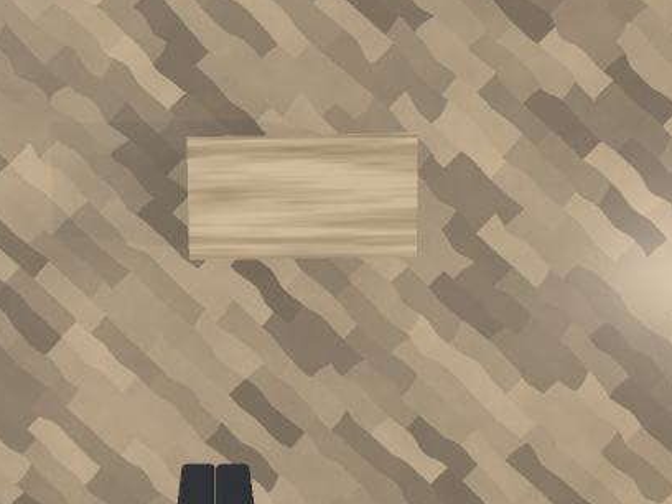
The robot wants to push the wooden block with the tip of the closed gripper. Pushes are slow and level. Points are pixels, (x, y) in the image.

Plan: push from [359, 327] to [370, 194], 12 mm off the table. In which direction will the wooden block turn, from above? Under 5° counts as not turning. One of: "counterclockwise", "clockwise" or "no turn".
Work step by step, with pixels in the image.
In the image, it goes mostly up.
The center of mass is at [293, 197]. Projected to the push's height, it's at [289, 198].
The push's line passes right of the center of mass.
Pushing up, right of the center of mass, turns it counterclockwise.
Answer: counterclockwise
